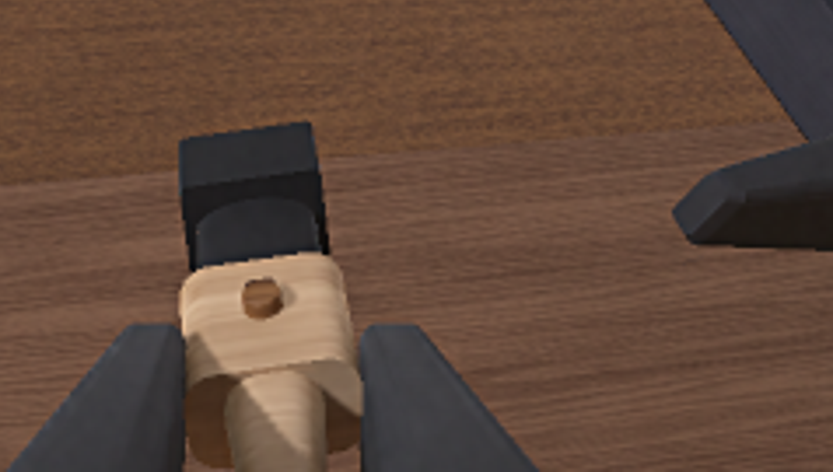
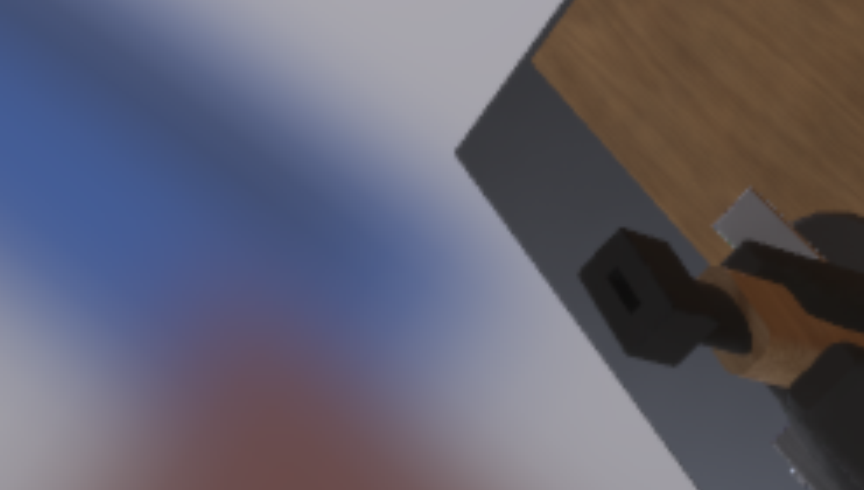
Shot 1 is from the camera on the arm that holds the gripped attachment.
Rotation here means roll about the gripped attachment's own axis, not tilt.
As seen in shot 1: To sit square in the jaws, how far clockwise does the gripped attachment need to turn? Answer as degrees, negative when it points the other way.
7

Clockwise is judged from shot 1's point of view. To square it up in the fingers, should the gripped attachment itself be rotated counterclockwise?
No
